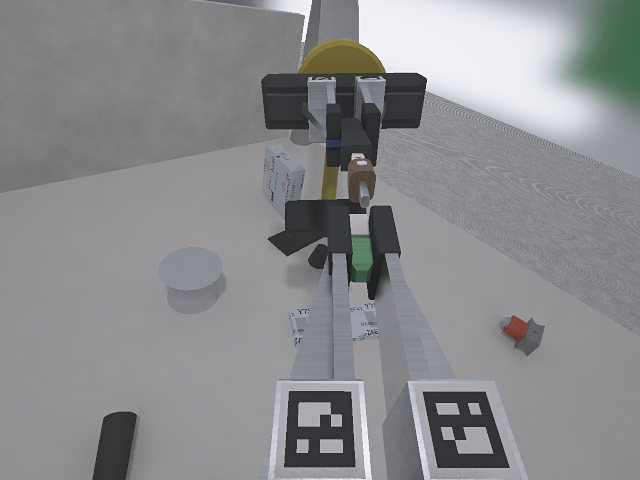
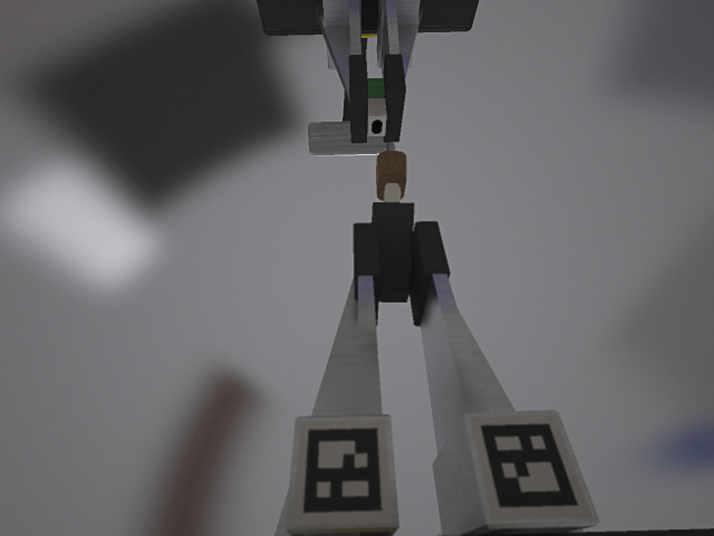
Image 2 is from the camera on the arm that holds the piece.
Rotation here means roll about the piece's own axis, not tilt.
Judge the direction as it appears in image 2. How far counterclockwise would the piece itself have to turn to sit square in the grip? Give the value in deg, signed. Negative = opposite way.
0.0
